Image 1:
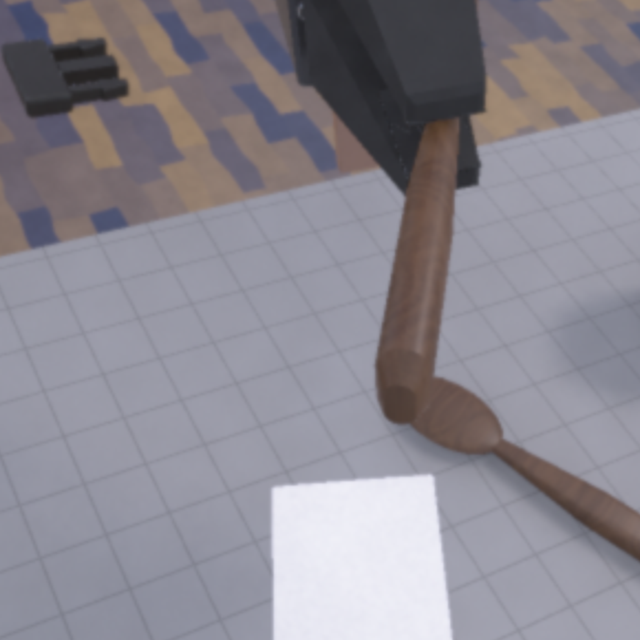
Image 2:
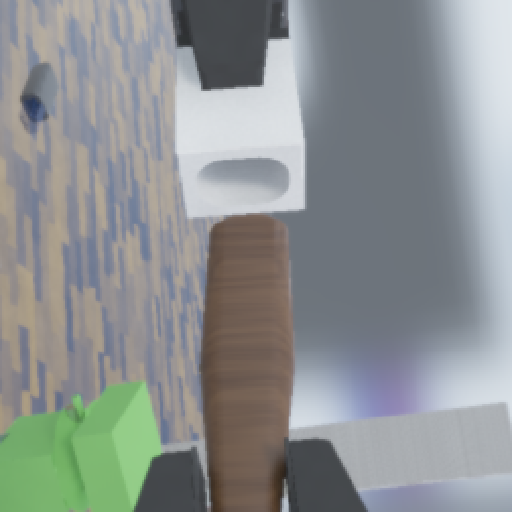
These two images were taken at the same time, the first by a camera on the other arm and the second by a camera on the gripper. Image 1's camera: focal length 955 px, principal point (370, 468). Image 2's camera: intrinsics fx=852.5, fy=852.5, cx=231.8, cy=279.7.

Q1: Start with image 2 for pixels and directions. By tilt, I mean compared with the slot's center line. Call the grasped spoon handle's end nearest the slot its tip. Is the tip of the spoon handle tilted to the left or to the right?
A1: The tip is tilted to the right.
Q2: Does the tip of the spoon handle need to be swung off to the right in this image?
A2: No.
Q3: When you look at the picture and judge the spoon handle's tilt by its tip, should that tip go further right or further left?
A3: The tip should go further left.
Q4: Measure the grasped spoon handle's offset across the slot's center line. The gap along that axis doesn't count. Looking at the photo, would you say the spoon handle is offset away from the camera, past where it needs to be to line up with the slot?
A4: No
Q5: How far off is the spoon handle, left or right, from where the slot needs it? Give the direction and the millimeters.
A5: 1 mm right
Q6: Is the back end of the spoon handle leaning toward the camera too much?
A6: Yes
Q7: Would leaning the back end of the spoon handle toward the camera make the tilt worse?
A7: Yes
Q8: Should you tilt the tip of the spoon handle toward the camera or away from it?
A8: toward
